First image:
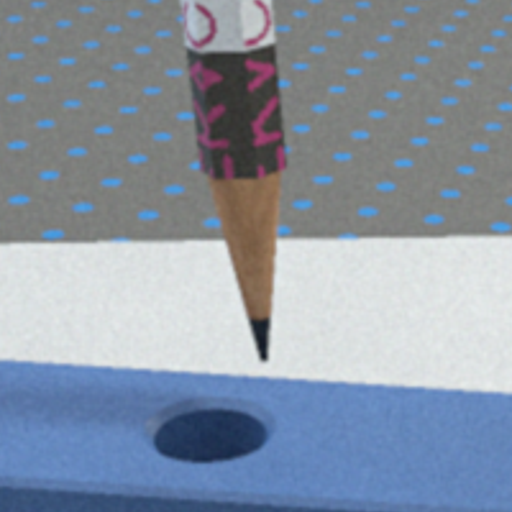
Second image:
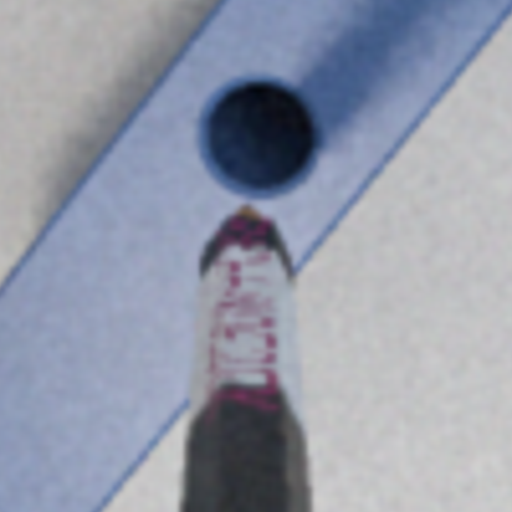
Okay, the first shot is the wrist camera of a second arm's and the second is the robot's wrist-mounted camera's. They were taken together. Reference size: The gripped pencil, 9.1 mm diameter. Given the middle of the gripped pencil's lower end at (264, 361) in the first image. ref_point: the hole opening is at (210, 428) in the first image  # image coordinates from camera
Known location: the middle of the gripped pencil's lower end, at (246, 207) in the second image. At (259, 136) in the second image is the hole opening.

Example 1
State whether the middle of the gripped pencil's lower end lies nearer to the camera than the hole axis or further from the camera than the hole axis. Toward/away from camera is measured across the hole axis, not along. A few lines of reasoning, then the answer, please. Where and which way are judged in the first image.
The first image: leading end at (264, 361), hole at (210, 428)
The second image: leading end at (246, 207), hole at (259, 136)
Let g be the gap along the axis, d the offset away from the first image's camera, and s the offset to the right in the first image
s ≈ 6.2 mm
In the first image it looks 6.9 mm out along the axis: 0.86 g + 0.5 d - 0.01 s = 6.9
In the second image it looks 3.7 mm across the axis (right is positive): 0.97 d + 0.24 s = 3.7
Solving: g = 6.8 mm, d = 2.3 mm
=> further
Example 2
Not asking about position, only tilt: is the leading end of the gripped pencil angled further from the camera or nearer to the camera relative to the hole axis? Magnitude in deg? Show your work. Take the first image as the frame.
If it were straight, the gripped pencil would be seen about 62° from end-on
It's seen about 70° from end-on
Its tail end leans 70 - 62 = 8° further from the camera, so its leading end points nearer to the camera
=> nearer, 8°
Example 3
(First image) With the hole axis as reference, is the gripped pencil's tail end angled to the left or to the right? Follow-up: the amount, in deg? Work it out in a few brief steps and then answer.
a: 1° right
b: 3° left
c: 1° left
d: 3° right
Leading end at (264, 361)
30 mm back along its center line: (234, 86)
If it were straight, that would be at (251, 96)
The difference has a component of 15.2 px to the left
At about 10.04 px/mm, that's 15.2 / 10.04 = 1.5 mm
Its tail end leans asin(1.5 / 30) = 3° that way, so its leading end points to the right
=> b
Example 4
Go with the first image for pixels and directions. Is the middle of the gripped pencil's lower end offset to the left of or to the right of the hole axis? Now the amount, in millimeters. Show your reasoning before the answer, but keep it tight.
Leading end at (264, 361), hole at (210, 428)
Gap along the axis ≈ 6.7 mm
Pushed straight in, it lands at (266, 414)
Its miss has a component of 57.3 px to the right
Scale that way ≈ 9.25 px/mm
Offset = 57.3 / 9.25 = 6.2 mm
=> right, 6.2 mm
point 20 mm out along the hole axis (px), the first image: (198, 261)
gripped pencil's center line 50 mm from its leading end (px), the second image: (246, 335)
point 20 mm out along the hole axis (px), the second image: (231, 171)
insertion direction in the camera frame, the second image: [0.15, -0.27, 0.95]
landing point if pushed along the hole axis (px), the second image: (255, 194)
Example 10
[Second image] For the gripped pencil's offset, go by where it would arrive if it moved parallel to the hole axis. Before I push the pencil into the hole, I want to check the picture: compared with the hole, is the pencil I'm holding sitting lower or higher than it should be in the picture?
lower
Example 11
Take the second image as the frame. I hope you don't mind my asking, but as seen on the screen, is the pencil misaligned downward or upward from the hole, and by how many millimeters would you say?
Downward, 6.6 mm
